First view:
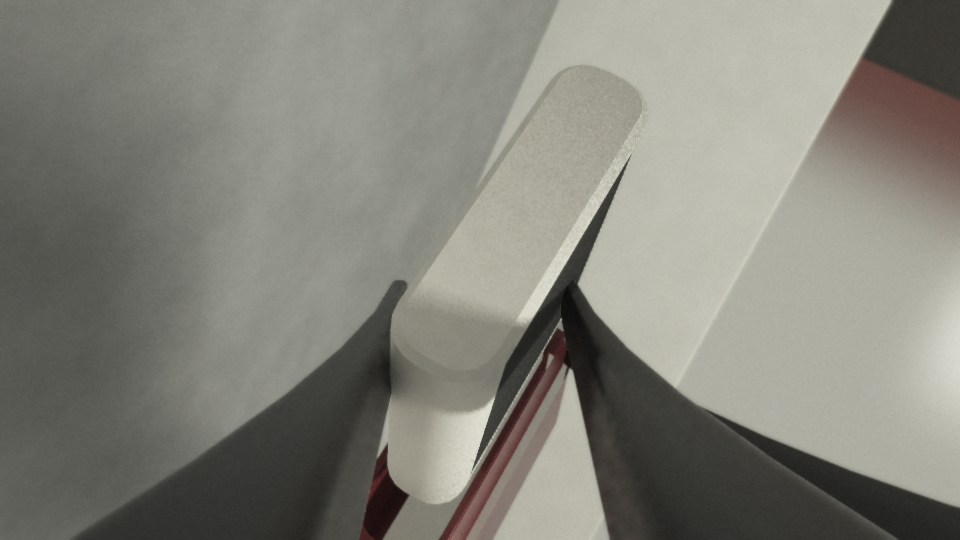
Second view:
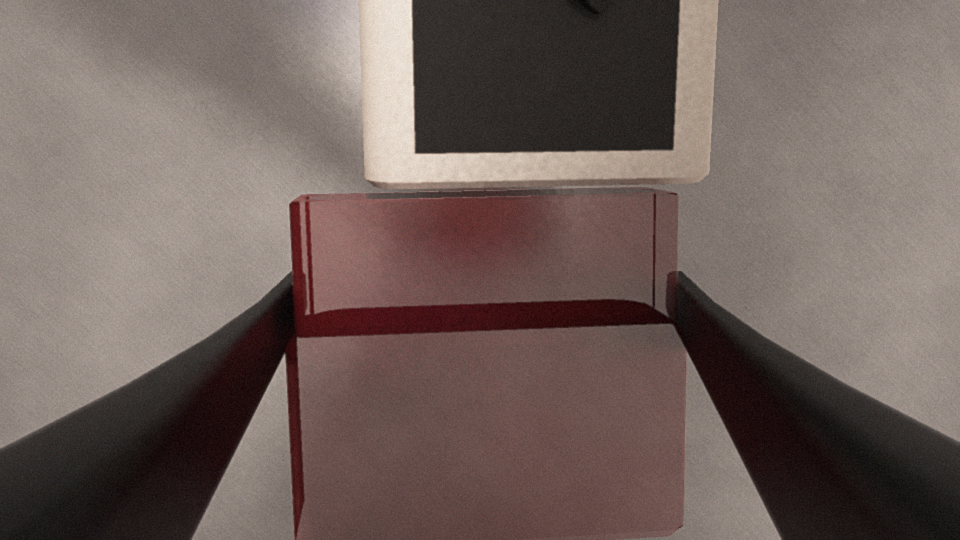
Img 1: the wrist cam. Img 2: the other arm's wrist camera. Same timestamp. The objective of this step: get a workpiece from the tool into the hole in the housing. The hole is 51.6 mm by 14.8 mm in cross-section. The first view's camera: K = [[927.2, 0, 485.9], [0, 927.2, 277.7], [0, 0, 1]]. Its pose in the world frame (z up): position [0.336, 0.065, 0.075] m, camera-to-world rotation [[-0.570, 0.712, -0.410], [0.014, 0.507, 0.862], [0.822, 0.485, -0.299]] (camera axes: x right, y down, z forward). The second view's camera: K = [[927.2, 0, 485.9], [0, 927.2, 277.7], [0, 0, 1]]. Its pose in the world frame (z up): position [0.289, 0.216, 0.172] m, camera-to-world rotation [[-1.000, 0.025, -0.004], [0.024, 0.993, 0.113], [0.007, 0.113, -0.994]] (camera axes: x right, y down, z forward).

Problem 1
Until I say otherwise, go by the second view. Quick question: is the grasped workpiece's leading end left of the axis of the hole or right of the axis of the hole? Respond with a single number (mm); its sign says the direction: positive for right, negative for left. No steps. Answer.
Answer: 8.3

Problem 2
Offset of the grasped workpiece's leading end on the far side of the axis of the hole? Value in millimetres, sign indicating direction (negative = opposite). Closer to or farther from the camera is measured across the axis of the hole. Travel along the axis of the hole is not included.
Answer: 1.1

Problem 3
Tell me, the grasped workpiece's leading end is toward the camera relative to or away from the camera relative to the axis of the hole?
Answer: away

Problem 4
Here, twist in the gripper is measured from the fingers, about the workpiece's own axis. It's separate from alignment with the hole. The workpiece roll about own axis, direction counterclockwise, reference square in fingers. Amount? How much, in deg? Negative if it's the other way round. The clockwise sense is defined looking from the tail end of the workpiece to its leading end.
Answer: -29

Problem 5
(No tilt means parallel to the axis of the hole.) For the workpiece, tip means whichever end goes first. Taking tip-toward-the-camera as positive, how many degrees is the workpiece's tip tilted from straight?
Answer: -5 degrees

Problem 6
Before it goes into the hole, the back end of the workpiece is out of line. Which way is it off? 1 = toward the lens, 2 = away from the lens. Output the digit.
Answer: 1

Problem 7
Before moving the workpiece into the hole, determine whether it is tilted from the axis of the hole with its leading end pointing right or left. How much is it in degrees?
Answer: left, 1 degree
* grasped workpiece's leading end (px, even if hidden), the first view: (484, 375)
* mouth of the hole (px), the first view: (461, 417)
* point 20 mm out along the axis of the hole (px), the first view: (460, 371)
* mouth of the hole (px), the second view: (482, 193)
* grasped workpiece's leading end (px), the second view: (537, 180)
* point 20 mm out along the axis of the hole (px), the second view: (479, 55)
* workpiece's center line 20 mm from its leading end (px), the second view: (538, 42)
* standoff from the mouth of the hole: 1.7 mm
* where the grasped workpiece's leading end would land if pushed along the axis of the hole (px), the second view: (537, 192)
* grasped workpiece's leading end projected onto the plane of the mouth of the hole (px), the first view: (483, 379)

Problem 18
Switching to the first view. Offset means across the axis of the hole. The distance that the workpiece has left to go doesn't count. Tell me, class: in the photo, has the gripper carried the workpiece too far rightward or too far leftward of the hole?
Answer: It has carried it too far rightward.

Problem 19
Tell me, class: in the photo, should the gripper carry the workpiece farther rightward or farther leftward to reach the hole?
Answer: It should carry it farther leftward.
